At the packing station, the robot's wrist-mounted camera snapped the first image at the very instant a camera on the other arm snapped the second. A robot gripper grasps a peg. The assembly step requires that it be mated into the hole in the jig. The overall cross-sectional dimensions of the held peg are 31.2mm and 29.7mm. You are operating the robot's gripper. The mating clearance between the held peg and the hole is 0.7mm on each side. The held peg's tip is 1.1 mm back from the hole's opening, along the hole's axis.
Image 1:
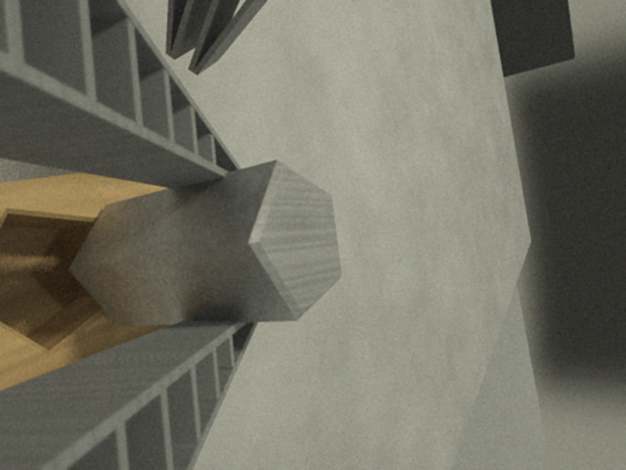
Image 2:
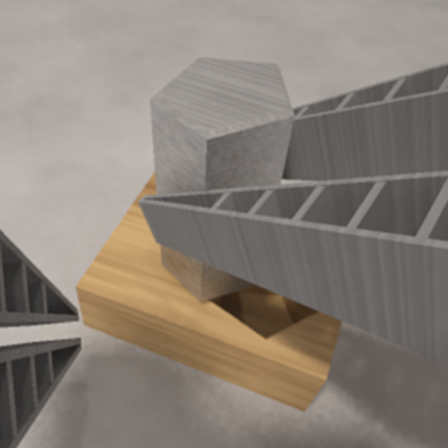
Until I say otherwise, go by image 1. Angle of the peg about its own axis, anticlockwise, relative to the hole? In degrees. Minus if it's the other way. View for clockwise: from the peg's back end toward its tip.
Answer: -11
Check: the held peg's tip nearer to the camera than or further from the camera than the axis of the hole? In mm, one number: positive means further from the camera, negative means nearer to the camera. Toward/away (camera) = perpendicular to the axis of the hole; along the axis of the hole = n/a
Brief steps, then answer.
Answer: Image 1: tip at (126, 263), hole at (54, 276)
Image 2: tip at (213, 264), hole at (264, 289)
Let g be the gap along the axis, d the offset away from image 1's camera, and s the offset downward in image 1
s ≈ -1.9 mm
In image 1 it looks 16.7 mm out along the axis: 0.42 g + 0.91 d + 0.02 s = 16.7
In image 2 it looks 3.1 mm out along the axis: 0.64 g + 0.21 d + 0.74 s = 3.1
Solving: g = 1.2 mm, d = 17.8 mm
Final answer: 17.8
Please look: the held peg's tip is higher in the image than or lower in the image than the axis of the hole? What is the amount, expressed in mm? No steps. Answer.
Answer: higher, 1.9 mm
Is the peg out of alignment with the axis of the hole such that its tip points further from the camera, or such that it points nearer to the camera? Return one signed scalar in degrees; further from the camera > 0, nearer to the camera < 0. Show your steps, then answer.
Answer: If it were straight, the peg would be seen about 32° from end-on
It's seen about 35° from end-on
Its back end leans 35 - 32 = 3° further from the camera, so its tip points nearer to the camera
Final answer: -3
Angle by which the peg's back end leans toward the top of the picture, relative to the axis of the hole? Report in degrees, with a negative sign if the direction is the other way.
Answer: 2
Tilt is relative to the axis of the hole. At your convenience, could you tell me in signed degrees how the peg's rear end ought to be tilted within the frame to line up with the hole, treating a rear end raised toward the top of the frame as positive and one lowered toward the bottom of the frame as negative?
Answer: -2°
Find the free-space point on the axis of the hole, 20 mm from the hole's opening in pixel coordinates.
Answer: (100, 273)
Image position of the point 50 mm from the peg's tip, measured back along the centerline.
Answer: (274, 242)
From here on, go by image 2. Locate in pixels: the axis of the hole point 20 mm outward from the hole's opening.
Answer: (279, 245)
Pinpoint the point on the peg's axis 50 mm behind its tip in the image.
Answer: (222, 123)
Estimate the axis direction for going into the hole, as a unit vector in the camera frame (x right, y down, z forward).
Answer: [0.01, 0.57, 0.82]
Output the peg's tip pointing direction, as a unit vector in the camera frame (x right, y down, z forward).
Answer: [0.07, 0.56, 0.82]
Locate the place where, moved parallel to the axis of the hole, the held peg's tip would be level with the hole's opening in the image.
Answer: (212, 266)
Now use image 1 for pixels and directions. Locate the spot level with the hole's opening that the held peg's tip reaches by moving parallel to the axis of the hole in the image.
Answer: (124, 263)
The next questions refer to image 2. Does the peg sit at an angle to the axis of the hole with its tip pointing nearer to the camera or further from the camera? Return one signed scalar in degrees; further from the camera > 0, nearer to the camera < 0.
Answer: 1
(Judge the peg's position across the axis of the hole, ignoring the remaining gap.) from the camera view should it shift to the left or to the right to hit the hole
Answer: to the right
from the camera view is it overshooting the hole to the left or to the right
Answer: to the left
